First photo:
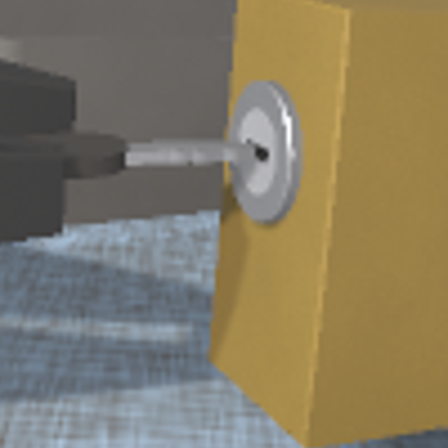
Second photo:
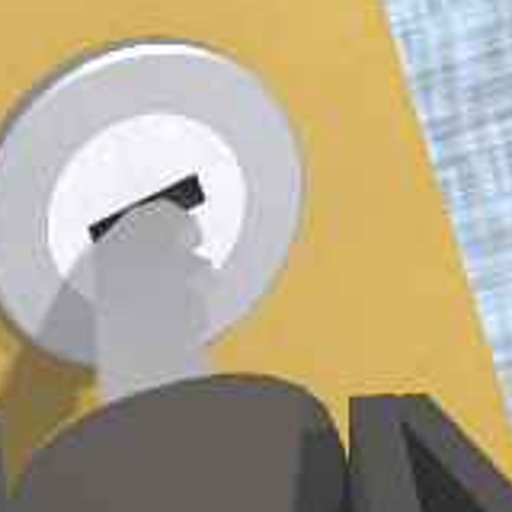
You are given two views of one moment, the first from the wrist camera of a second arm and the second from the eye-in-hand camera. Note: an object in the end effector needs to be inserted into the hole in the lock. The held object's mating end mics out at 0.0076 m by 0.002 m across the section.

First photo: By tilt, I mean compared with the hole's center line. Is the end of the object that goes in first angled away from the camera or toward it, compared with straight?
toward
